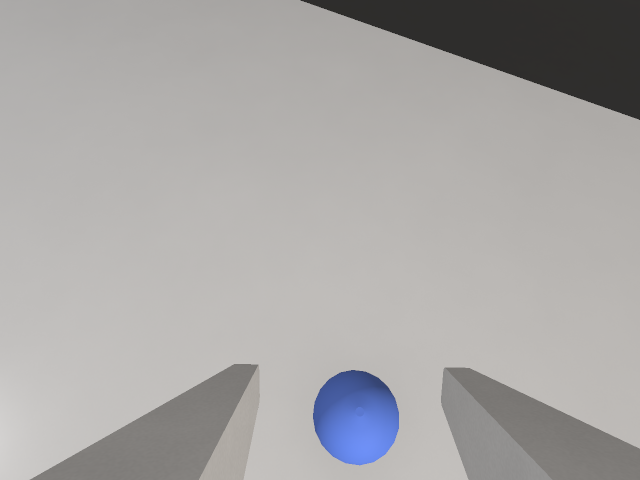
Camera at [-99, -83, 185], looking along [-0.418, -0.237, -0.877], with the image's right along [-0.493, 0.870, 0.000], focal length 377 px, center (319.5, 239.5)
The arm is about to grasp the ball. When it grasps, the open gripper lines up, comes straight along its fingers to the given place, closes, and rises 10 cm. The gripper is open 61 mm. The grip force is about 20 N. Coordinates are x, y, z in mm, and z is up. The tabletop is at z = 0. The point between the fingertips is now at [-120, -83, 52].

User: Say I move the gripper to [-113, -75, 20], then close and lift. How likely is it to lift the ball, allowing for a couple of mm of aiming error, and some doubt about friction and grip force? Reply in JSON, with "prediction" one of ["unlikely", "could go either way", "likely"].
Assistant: {"prediction": "likely"}

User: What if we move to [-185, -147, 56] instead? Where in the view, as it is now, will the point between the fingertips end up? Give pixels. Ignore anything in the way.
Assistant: [288, 168]
